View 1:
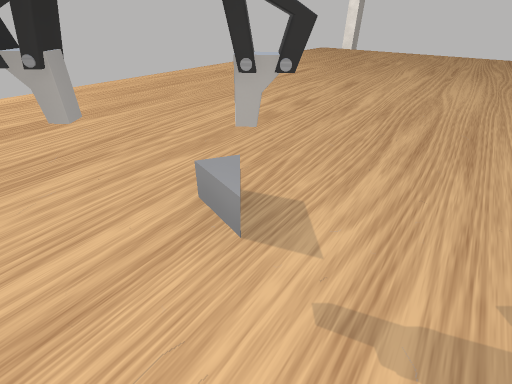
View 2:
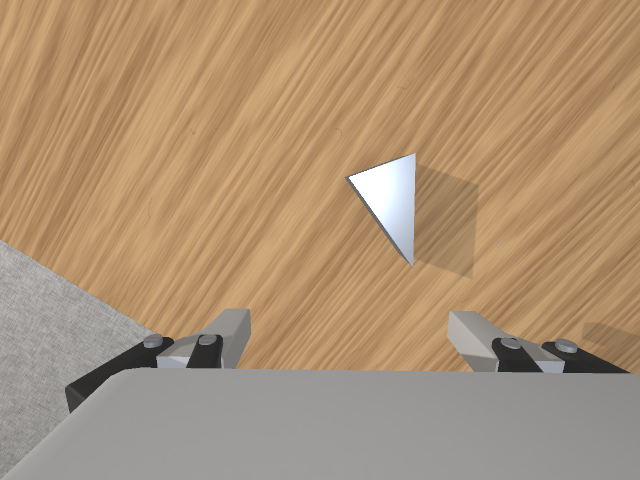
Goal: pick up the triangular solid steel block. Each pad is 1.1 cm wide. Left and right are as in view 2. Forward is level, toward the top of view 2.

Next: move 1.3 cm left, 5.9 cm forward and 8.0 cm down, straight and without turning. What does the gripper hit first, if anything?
The triangular solid steel block

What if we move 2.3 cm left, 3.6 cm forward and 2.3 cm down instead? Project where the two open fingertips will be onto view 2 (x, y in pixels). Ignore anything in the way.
(205, 215) and (378, 216)

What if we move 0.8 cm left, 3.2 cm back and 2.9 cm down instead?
(253, 351) and (400, 352)

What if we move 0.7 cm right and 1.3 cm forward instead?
(269, 289) and (472, 291)

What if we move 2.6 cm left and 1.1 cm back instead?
(181, 349) and (374, 351)

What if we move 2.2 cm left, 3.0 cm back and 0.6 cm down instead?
(205, 380) and (380, 382)

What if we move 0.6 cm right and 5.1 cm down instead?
(285, 275) and (419, 276)

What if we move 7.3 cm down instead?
(280, 263) and (397, 264)

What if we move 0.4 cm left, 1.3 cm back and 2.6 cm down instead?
(256, 319) and (411, 321)
